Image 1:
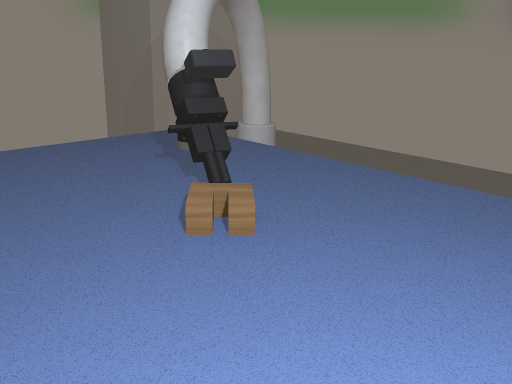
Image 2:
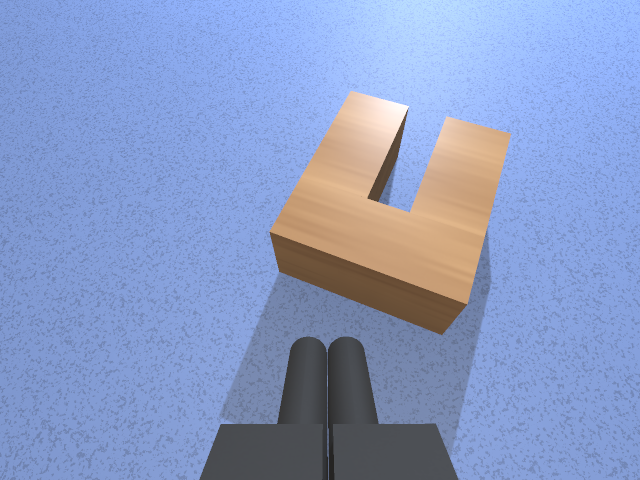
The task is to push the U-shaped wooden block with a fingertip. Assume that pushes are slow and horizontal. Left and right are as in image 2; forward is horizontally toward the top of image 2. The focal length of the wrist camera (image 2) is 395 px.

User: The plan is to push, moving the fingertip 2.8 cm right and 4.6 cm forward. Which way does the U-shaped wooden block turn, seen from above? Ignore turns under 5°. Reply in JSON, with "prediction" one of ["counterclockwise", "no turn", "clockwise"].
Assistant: {"prediction": "counterclockwise"}

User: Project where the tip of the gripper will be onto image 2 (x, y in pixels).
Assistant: [397, 249]

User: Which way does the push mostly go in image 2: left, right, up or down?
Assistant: up
